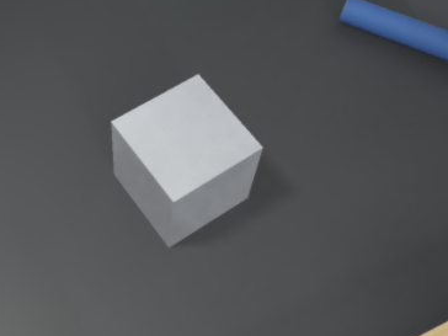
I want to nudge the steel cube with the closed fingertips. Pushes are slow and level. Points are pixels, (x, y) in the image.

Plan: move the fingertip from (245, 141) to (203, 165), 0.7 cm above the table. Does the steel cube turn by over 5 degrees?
No
